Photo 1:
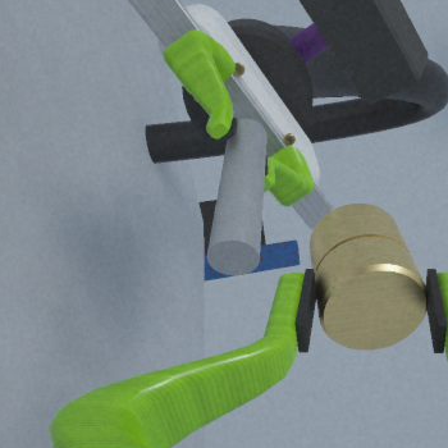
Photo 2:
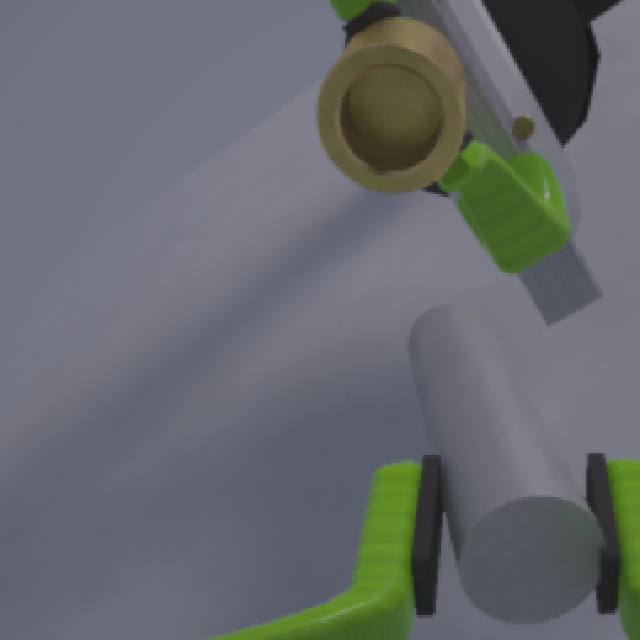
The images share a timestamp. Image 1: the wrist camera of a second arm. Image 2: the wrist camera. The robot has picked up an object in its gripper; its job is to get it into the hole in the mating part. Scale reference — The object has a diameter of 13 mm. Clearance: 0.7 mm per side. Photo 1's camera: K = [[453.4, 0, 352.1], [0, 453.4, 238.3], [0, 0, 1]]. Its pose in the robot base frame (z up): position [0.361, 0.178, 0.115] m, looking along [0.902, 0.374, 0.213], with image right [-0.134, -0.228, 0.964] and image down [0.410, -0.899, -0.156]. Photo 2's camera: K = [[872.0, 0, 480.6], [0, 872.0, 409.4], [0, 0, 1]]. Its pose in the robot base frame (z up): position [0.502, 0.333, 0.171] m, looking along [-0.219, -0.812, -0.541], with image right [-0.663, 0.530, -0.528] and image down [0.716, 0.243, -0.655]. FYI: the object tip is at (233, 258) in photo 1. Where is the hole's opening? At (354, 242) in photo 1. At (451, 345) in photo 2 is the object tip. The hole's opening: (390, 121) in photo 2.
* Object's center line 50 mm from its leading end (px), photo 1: (246, 149)
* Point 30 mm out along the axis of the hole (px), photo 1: (338, 186)
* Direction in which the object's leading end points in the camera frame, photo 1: [0.10, 0.69, -0.71]
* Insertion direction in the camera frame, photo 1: [0.16, 0.53, -0.83]
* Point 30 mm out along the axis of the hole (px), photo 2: (369, 187)
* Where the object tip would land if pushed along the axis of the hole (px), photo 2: (452, 311)
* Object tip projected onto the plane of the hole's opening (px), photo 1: (230, 286)

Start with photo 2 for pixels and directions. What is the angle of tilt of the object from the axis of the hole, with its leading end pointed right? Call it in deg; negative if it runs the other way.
-7

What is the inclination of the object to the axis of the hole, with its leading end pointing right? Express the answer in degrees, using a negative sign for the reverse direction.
-7

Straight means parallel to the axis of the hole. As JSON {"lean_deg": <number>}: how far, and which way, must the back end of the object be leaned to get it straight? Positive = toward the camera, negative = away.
{"lean_deg": -10}

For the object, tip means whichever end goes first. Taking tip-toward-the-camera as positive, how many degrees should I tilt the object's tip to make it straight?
10 degrees

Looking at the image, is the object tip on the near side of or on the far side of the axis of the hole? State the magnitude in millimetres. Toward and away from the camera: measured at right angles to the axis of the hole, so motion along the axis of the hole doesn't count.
Far side, 27.9 mm

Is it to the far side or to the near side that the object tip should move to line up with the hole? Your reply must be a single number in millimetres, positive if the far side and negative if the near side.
-27.9
